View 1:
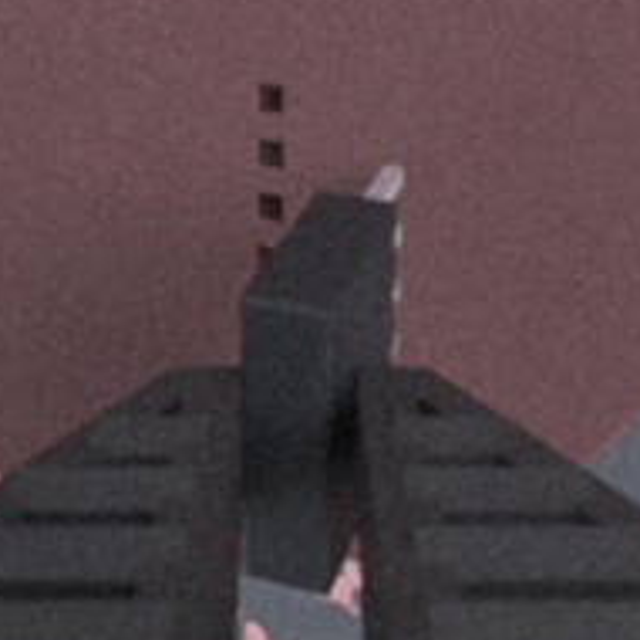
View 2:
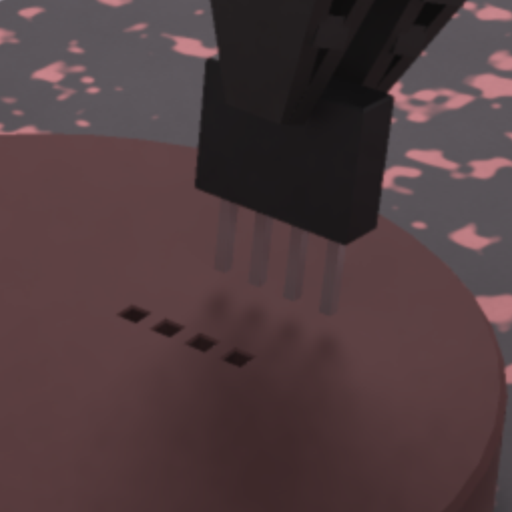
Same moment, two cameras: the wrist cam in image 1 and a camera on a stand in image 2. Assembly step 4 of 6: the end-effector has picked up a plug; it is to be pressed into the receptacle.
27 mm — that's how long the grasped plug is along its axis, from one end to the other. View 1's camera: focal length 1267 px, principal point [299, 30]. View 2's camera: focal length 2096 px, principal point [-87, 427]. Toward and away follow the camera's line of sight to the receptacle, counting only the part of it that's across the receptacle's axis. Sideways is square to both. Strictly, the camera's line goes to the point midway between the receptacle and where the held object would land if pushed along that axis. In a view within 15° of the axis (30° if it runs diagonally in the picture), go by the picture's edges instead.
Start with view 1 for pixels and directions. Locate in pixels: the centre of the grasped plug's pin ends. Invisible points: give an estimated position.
[390, 258]
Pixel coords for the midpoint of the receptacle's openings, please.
[268, 182]
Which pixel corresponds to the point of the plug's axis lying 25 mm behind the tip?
[295, 433]
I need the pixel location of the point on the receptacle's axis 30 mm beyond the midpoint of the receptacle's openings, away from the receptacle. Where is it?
[84, 352]
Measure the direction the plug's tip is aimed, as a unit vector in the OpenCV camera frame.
[0.32, -0.29, 0.90]
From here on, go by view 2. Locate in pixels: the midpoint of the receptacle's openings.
[184, 335]
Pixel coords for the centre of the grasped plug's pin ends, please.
[274, 290]
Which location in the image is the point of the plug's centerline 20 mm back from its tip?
[292, 134]
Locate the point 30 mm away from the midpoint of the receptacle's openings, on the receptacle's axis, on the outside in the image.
[189, 101]
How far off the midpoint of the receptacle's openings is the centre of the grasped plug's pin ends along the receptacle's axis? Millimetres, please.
2 mm
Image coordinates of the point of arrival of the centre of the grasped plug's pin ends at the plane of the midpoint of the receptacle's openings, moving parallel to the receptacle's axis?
[273, 304]
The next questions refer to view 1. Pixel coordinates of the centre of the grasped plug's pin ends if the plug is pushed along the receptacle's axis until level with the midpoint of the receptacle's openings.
[398, 249]
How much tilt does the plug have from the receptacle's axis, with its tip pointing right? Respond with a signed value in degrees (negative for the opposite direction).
-4
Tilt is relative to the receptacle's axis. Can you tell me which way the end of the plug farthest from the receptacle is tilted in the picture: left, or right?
Right
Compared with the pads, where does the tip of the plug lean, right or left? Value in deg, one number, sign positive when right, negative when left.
18
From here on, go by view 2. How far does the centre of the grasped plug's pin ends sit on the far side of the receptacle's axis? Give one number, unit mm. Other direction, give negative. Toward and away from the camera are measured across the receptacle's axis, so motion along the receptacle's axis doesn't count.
7
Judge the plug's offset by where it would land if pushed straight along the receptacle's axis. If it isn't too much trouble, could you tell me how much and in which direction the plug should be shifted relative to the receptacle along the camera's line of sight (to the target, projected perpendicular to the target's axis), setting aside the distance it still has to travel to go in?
7 mm toward the camera
